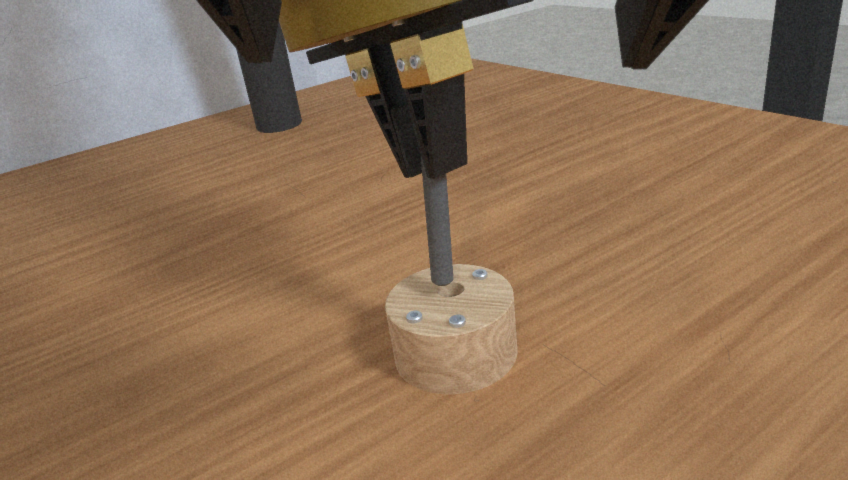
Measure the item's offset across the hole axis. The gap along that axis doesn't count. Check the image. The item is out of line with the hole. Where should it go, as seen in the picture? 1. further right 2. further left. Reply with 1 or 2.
1
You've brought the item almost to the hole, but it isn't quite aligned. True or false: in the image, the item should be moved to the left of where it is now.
False
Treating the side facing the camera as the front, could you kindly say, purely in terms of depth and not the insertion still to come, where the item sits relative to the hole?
In front of it
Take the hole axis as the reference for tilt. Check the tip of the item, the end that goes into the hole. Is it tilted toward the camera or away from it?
Toward the camera
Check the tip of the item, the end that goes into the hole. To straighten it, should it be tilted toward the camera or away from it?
Away from it
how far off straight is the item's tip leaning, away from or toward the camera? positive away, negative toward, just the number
-3°
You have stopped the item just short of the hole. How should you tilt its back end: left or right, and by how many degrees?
Left, 3°
